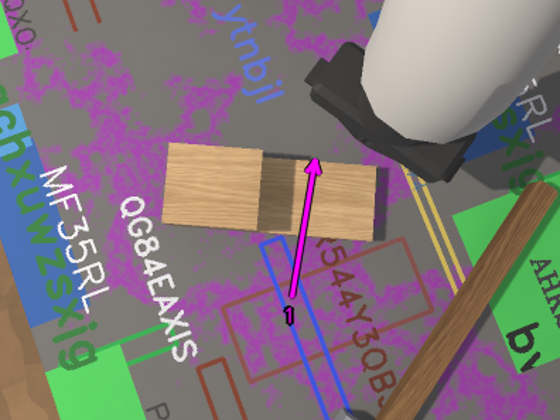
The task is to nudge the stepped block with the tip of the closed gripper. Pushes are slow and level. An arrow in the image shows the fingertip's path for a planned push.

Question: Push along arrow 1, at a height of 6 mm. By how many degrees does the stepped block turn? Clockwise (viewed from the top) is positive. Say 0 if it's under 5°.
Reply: -43
